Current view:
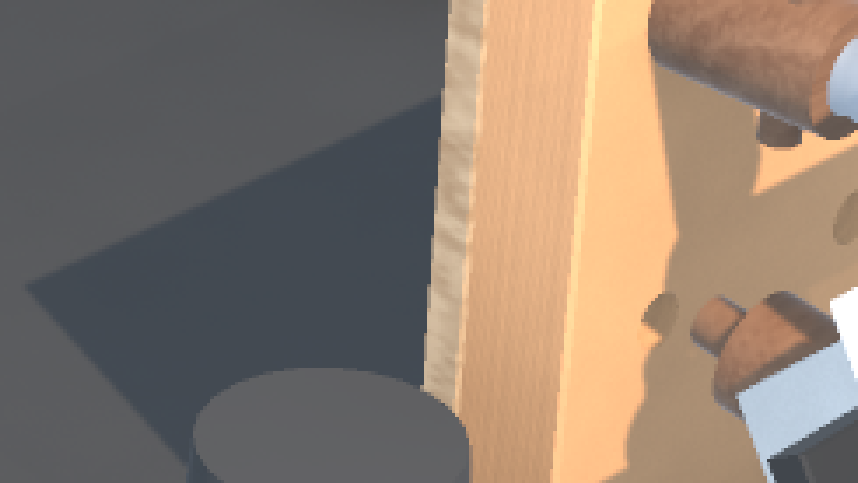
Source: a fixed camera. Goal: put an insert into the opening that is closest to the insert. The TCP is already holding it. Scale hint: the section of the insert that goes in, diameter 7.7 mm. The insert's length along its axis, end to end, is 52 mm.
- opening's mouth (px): (658, 321)
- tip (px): (708, 319)
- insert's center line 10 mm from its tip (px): (764, 354)
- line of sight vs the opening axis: 59°
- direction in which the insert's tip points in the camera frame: [-0.70, -0.47, 0.54]
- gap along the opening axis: 10.3 mm
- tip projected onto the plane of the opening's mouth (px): (649, 291)

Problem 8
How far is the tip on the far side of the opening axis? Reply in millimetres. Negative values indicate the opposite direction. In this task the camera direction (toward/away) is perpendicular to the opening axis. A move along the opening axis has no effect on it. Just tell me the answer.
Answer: -5.5

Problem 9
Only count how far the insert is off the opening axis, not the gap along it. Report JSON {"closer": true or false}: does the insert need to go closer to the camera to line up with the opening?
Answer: {"closer": false}

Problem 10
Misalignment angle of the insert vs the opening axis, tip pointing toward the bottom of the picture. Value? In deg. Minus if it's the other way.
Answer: -6
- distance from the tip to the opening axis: 6.4 mm
